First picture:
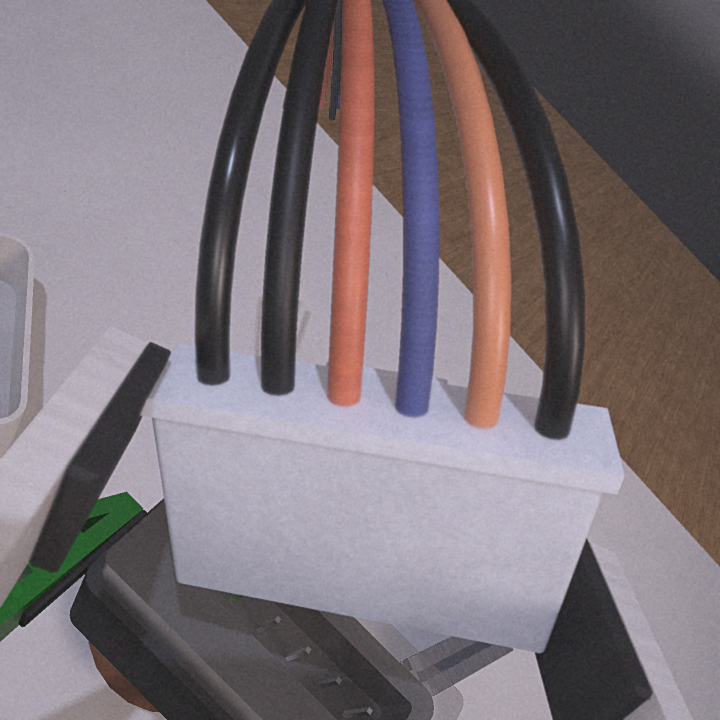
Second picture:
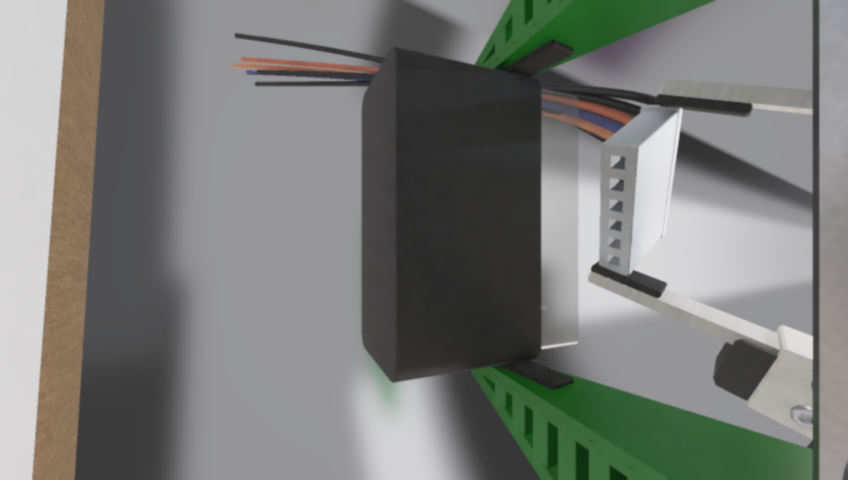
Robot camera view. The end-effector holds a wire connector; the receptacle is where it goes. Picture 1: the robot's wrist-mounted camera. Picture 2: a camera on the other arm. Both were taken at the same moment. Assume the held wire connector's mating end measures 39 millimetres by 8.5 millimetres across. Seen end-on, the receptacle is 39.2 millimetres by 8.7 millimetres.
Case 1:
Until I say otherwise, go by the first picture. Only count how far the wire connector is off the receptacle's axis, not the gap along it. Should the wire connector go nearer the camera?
No
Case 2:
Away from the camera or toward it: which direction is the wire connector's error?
Toward the camera.
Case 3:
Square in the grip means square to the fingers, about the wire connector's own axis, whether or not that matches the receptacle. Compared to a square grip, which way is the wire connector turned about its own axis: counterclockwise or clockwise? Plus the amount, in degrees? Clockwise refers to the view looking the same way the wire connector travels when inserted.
Clockwise, 8°
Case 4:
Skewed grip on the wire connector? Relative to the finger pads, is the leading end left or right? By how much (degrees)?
Right, 25°
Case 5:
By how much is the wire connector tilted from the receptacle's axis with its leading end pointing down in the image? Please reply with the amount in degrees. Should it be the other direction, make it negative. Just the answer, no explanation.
+32
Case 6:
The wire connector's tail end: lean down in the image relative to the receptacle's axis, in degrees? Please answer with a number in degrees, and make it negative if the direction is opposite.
-32
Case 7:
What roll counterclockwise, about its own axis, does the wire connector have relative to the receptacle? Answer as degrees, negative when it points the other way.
+21
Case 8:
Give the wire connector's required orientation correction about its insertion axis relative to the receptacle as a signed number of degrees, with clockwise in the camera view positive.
21°
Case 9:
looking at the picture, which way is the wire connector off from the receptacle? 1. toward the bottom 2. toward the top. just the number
2
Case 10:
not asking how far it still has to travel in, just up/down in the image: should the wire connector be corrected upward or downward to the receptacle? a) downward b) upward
a
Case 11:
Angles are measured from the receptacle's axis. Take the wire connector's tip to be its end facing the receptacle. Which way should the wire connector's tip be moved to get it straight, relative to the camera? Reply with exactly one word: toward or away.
toward
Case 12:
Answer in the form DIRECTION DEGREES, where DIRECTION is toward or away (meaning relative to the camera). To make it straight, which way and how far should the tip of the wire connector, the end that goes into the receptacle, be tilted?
toward 8
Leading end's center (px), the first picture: x=360, y=584
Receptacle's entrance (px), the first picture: x=296, y=633
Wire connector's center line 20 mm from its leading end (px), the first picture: x=373, y=443
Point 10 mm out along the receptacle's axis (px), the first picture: x=324, y=620
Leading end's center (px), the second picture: x=615, y=215
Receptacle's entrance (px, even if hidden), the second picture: x=541, y=222
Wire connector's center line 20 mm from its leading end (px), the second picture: x=648, y=181
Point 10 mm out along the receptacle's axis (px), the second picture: x=573, y=223
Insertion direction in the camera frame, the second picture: [-0.92, 0.00, -0.39]
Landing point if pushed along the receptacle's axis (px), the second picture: x=541, y=212
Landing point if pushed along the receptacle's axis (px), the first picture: x=284, y=622
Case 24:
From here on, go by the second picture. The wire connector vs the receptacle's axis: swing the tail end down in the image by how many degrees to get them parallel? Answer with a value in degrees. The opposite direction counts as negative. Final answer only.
+31
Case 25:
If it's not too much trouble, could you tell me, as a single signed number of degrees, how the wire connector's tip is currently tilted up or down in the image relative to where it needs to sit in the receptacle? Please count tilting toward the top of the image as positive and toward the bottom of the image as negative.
-31°
